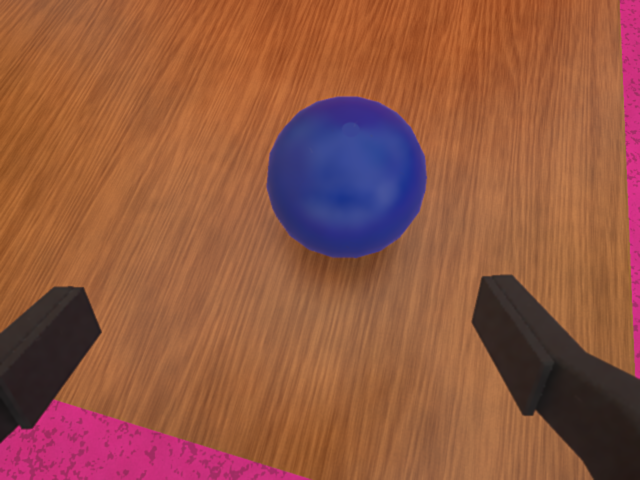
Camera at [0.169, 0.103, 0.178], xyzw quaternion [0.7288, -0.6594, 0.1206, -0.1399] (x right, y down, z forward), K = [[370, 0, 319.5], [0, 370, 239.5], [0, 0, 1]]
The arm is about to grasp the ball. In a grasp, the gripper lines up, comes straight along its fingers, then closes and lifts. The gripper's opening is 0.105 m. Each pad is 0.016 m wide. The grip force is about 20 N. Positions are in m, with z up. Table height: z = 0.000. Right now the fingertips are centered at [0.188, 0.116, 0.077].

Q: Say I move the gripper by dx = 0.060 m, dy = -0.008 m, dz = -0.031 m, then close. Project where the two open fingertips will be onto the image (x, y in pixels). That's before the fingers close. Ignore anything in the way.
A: [203, 180] and [458, 173]

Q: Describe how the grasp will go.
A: It's held firmly, and lifts cleanly.
